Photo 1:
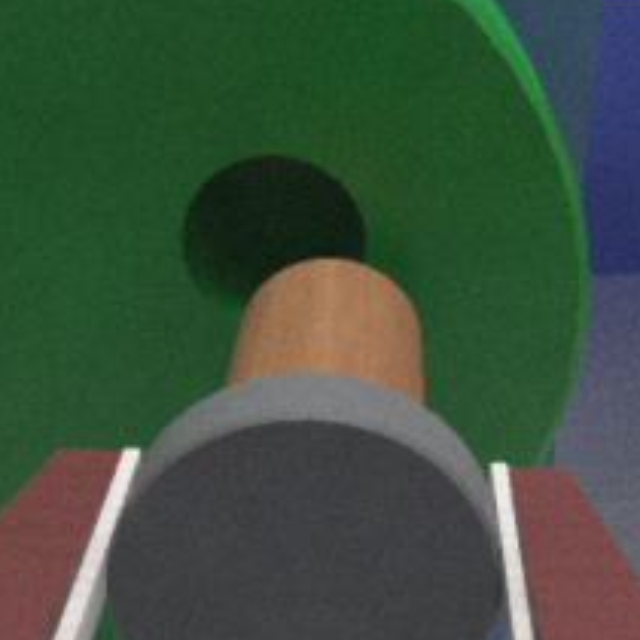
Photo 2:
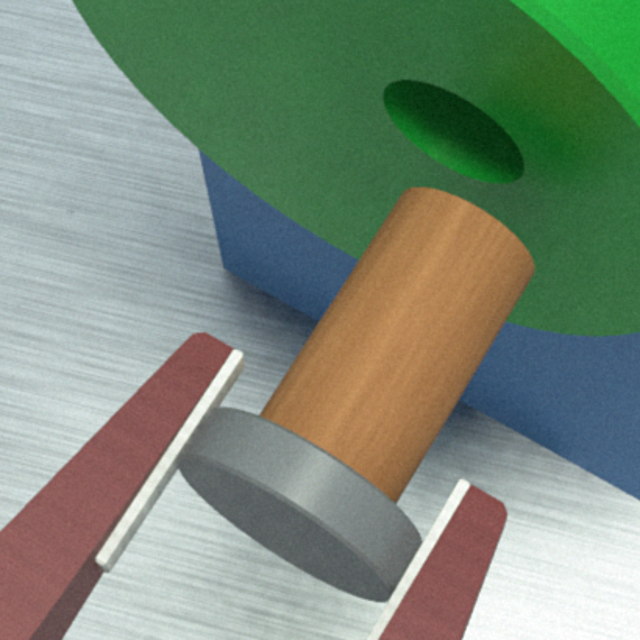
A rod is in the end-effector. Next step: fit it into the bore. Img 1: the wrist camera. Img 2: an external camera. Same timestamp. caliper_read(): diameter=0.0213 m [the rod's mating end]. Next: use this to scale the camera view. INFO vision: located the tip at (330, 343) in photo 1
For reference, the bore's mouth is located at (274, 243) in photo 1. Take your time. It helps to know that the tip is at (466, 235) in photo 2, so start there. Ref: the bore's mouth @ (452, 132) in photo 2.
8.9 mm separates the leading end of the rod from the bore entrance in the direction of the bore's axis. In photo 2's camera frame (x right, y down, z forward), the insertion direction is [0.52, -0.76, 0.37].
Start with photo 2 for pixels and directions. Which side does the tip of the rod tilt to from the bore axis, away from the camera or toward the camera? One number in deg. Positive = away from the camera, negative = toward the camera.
0
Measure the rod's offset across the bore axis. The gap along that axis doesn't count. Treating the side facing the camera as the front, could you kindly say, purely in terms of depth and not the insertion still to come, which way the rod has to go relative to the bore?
Toward the front
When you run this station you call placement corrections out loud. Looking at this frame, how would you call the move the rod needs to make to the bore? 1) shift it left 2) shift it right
1
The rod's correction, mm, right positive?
-9.1 mm
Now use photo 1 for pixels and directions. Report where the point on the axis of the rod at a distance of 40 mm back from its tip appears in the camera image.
(310, 534)
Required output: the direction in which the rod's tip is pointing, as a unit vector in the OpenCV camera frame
[-0.04, -0.32, 0.95]
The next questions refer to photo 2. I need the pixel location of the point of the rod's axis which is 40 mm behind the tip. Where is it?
(316, 476)
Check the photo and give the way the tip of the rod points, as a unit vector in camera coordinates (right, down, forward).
[0.52, -0.76, 0.37]
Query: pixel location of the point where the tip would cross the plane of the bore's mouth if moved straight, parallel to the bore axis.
(497, 185)
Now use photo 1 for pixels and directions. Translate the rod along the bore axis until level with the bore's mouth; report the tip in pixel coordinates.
(333, 312)
